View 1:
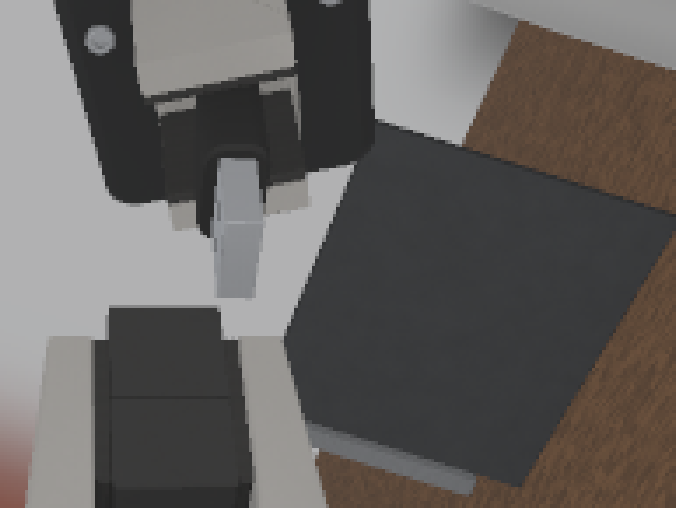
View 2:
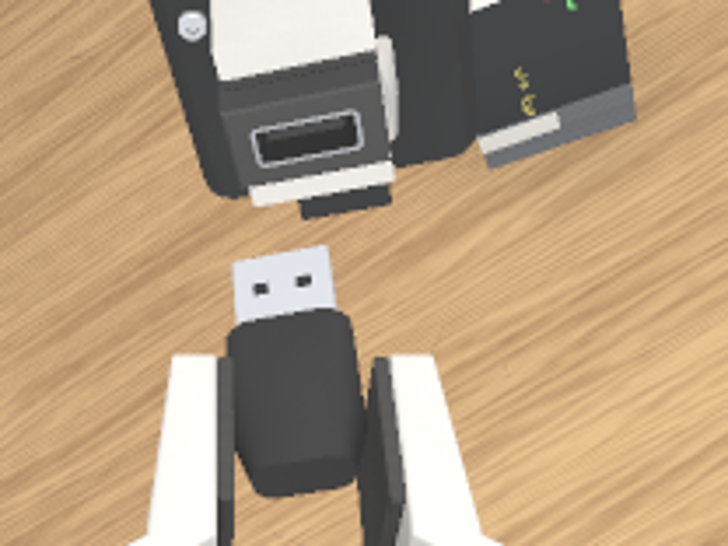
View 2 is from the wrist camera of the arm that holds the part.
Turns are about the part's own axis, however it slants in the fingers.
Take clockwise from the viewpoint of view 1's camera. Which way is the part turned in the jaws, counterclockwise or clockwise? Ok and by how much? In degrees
13 deg clockwise
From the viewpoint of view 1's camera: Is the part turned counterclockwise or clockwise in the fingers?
Clockwise
